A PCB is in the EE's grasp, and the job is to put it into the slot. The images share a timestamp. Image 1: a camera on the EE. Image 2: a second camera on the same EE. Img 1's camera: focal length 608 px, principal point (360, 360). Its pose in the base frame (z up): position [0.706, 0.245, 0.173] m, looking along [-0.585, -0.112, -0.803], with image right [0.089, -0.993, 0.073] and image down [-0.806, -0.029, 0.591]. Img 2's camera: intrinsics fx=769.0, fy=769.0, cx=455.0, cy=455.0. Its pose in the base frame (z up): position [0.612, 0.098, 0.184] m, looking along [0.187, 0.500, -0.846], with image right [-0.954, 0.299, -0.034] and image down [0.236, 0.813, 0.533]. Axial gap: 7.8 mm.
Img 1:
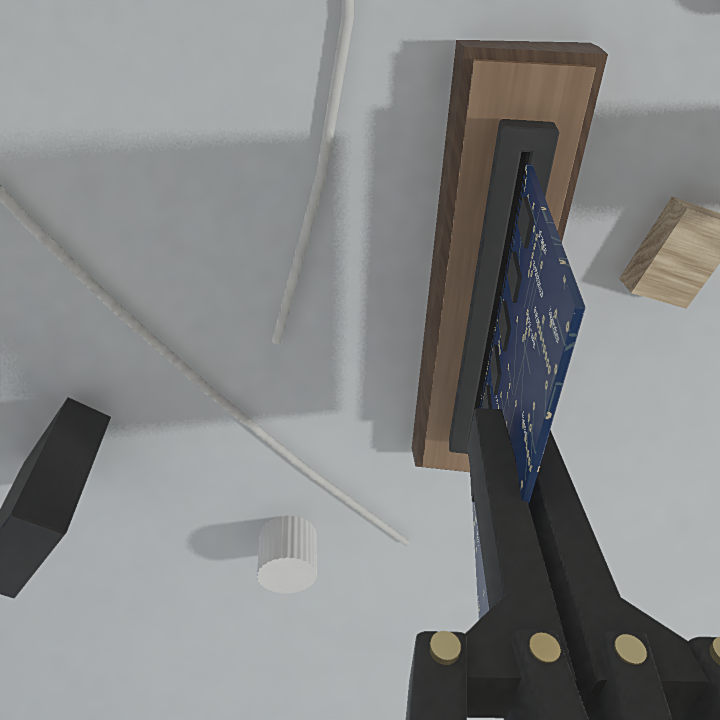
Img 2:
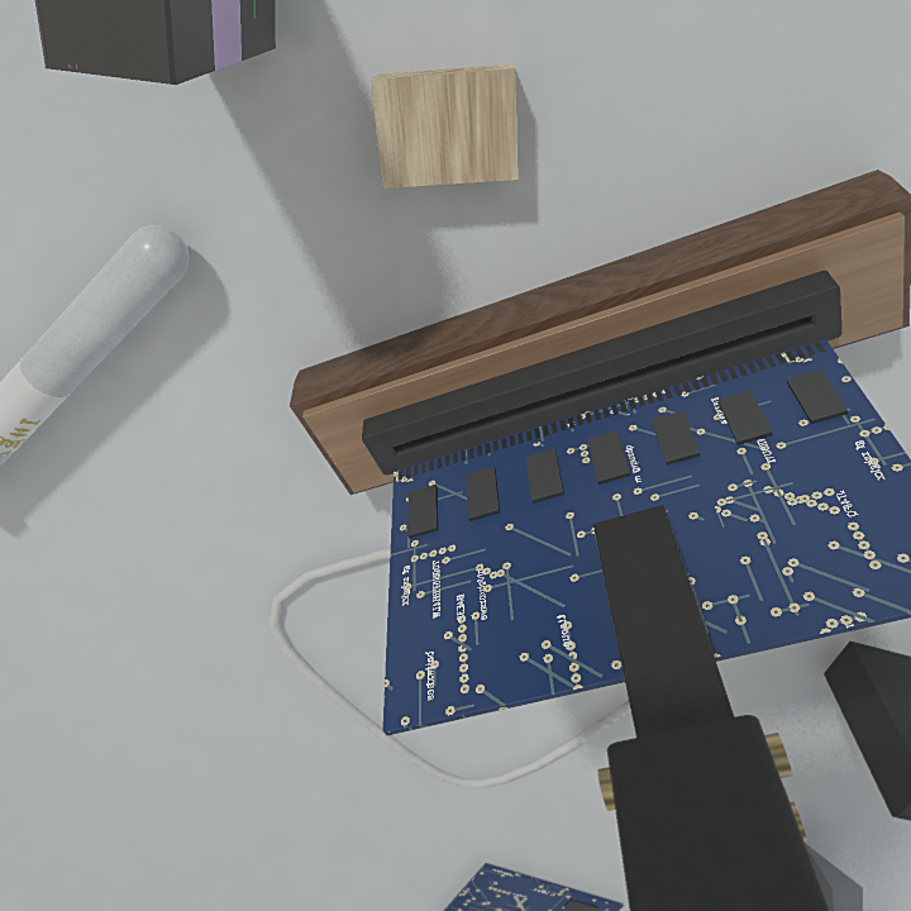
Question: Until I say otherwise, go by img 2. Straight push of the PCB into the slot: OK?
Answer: Yes. It's lined up and straight, so push it straight in.
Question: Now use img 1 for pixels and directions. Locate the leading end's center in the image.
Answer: (495, 335)
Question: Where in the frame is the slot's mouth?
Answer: (494, 321)
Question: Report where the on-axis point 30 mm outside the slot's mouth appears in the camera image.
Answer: (501, 382)
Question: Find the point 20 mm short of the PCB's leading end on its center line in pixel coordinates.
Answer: (501, 377)
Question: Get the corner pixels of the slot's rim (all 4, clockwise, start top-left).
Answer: (520, 160), (529, 161), (475, 438), (468, 438)
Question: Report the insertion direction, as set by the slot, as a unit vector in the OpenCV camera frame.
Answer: [0.12, -0.58, 0.80]
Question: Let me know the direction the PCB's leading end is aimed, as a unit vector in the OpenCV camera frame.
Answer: [0.11, -0.59, 0.80]
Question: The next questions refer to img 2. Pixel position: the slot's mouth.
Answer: (591, 390)
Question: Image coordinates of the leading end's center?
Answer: (597, 411)
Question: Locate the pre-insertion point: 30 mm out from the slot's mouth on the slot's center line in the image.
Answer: (615, 479)
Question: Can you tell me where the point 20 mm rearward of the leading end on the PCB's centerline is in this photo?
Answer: (613, 471)
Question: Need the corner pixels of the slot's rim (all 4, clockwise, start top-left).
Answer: (400, 446), (803, 319), (804, 327), (404, 452)
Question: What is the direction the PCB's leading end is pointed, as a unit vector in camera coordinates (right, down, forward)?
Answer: [-0.03, -0.67, 0.74]
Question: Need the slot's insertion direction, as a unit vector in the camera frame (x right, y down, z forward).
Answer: [-0.03, -0.67, 0.74]
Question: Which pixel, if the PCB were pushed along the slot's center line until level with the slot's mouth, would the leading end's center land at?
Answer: (591, 390)
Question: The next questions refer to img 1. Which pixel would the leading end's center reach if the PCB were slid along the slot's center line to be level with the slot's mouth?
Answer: (494, 321)
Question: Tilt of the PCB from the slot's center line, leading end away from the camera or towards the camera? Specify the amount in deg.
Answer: 0°
